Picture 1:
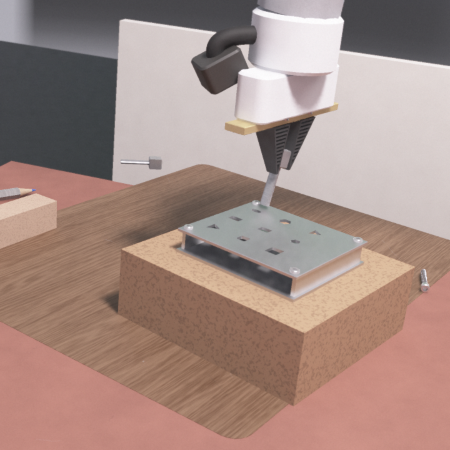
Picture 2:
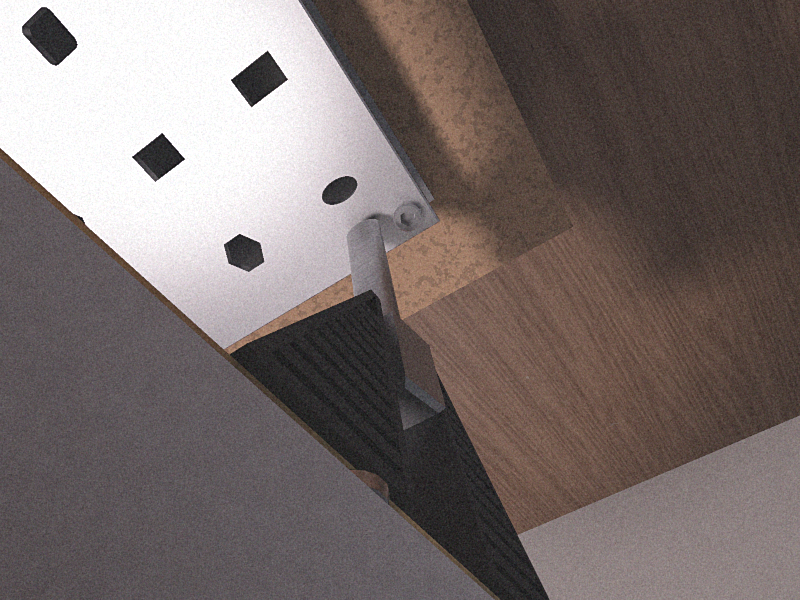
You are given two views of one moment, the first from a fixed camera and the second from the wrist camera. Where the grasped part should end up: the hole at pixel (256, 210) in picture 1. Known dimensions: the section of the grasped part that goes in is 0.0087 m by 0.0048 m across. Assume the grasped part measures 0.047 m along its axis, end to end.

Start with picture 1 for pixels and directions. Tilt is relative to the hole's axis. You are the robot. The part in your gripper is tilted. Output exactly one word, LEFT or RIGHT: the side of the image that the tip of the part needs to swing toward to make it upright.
RIGHT

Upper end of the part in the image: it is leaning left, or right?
right

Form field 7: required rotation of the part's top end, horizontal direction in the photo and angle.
Left, 10.2°

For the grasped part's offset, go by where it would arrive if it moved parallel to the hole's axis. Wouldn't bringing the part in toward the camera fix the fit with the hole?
Yes

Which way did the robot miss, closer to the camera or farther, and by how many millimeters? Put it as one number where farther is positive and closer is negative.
+8 mm

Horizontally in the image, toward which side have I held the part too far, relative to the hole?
The right.

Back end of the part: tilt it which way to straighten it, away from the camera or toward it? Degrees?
Toward the camera, 13.9°

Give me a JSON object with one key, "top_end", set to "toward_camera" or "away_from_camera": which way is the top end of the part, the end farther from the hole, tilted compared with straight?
{"top_end": "away_from_camera"}

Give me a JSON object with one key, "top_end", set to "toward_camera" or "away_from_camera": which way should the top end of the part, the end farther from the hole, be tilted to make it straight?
{"top_end": "toward_camera"}
